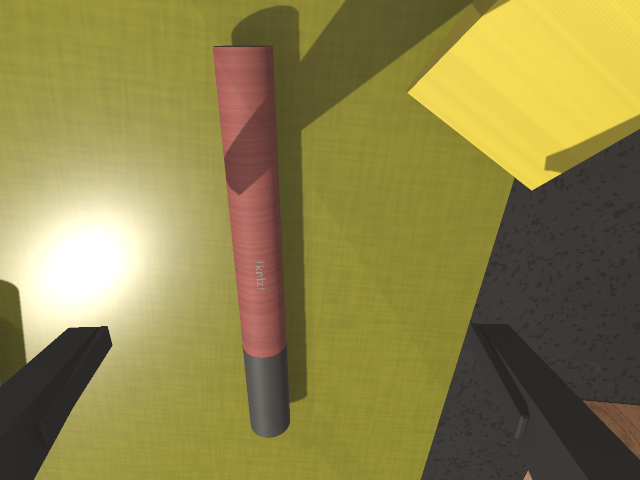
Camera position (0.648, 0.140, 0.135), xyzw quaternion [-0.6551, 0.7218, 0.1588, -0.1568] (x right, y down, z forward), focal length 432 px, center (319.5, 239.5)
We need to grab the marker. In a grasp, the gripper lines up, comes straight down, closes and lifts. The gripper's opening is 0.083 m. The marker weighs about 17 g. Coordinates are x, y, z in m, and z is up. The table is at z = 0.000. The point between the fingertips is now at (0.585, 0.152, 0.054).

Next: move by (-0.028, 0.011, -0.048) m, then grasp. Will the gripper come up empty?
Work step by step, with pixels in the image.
Open fingertips: (159, 315) and (389, 314)
Their height above the table: 0.006 m
Way in: clear.
The fingers overlap it by 0.010 m from their tips.
Width at the pads: 0.015 m
Once gripped, the pads press on it head-on.
Weight: about 17 g
Center of mass: (259, 273), 0.018 m horizontally from the middle of where it's gripped
The pads can hold that.
Answer: No.

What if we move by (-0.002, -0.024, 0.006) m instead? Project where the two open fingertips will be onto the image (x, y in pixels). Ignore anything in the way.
(208, 350) and (585, 347)

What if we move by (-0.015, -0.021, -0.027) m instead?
(231, 311) and (505, 310)

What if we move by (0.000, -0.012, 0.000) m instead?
(162, 330) and (519, 327)

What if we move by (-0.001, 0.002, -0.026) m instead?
(143, 281) and (430, 279)

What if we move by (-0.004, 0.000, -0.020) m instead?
(144, 301) and (444, 299)
